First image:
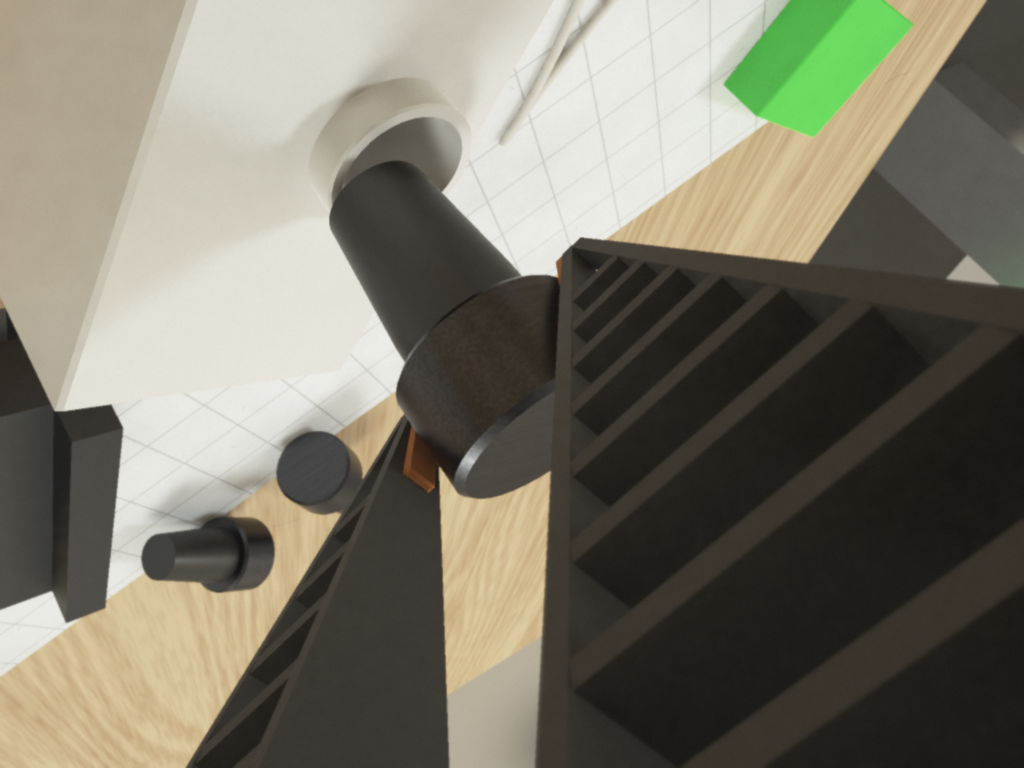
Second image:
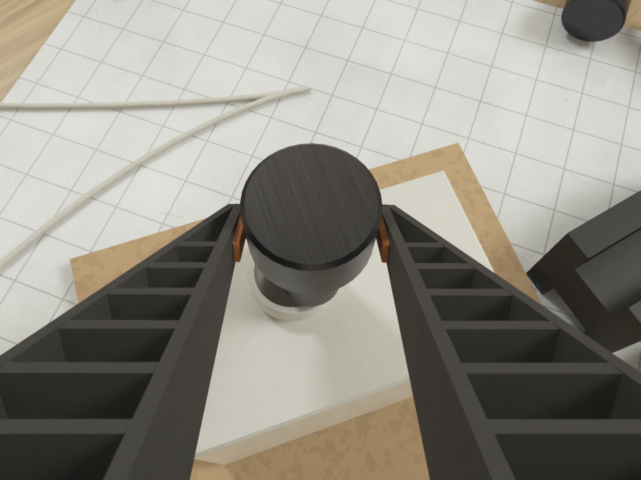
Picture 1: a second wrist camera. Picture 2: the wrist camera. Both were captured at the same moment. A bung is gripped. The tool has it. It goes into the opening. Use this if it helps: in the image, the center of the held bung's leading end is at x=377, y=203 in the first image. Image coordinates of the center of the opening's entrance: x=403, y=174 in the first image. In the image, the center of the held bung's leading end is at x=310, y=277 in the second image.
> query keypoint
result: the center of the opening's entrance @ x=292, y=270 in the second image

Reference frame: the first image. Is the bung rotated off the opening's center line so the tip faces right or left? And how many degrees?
0.0°
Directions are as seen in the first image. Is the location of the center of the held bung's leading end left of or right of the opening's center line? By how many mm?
6 mm left
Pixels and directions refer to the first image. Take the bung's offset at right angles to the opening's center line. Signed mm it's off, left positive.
6 mm
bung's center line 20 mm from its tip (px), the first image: x=447, y=298
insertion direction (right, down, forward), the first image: [-0.55, -0.74, 0.39]
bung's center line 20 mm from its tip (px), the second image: x=311, y=249
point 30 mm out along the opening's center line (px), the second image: x=288, y=225
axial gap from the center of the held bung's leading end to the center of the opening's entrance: 2 mm
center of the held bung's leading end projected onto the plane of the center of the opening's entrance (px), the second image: x=310, y=280
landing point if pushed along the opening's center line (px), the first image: x=370, y=193
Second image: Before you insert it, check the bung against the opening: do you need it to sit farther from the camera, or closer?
Farther
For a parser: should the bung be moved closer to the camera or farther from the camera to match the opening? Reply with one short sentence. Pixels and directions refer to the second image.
It should be moved farther from the camera.
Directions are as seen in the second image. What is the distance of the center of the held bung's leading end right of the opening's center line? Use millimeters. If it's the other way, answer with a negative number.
+5
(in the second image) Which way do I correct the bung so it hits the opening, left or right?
left
